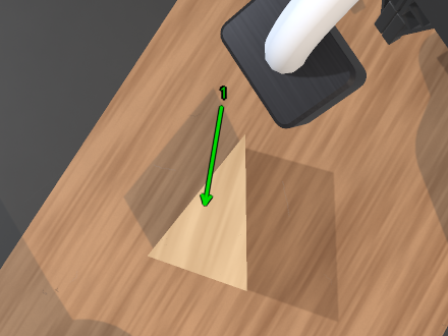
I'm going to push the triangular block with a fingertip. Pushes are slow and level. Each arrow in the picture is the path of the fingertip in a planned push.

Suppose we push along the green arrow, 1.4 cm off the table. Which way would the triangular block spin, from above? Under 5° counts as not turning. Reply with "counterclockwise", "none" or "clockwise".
clockwise
